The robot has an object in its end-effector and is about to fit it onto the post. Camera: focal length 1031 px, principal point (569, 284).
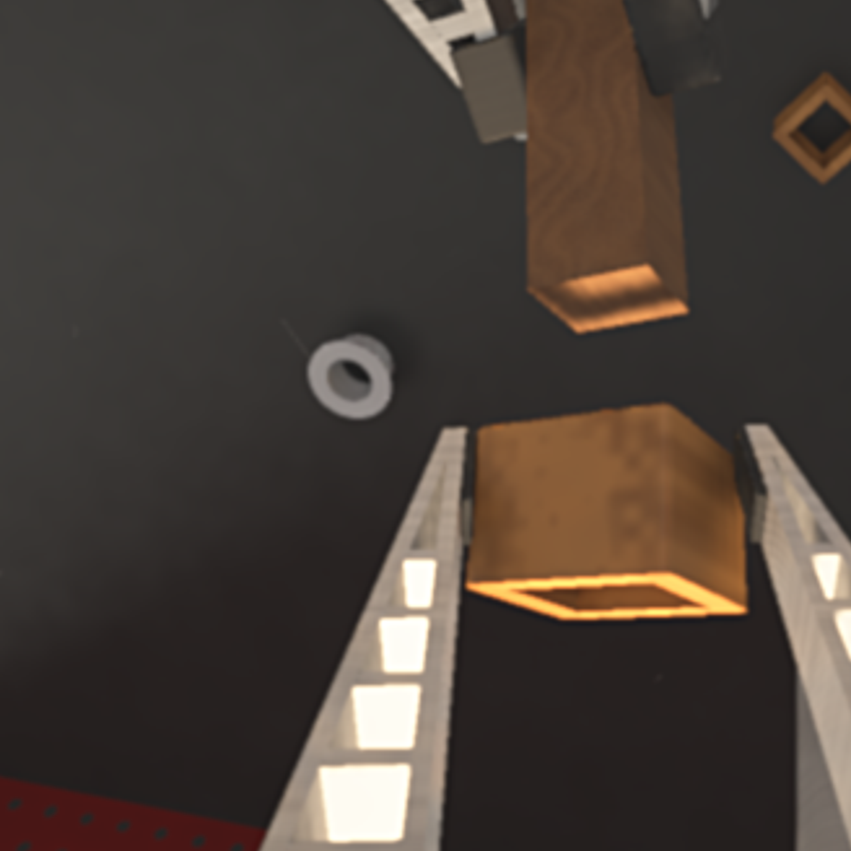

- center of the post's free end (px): (610, 301)
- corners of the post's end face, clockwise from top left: (527, 289), (647, 265), (688, 311), (578, 331)
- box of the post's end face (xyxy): [527, 265, 688, 331]
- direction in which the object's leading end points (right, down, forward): [0.04, -0.90, 0.44]
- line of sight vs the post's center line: 67°
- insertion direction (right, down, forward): [-0.02, -0.91, 0.41]
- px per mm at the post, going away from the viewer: 2.8
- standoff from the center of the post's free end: 22 mm
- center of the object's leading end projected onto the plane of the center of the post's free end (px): (607, 294)
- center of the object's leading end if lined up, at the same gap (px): (616, 450)

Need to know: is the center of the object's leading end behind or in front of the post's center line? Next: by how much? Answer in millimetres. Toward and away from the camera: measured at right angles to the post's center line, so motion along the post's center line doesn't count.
in front, 2 mm

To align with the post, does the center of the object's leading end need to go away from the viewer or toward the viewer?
away

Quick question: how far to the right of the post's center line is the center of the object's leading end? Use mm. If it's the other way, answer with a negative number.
0

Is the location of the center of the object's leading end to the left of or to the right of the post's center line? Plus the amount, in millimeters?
0 mm

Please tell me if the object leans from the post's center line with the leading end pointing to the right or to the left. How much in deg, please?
right, 3°

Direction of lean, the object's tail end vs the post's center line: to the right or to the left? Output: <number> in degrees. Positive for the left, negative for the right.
3

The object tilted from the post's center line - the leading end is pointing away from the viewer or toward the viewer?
away

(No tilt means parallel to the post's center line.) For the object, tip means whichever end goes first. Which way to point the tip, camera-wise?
Toward the camera.

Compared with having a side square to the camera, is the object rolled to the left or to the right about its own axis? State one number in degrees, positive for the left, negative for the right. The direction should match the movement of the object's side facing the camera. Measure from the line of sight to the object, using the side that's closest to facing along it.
25

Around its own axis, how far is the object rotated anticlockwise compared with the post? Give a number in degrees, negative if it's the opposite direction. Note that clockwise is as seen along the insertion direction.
3

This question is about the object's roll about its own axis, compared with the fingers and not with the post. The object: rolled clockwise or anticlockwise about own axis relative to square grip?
anticlockwise
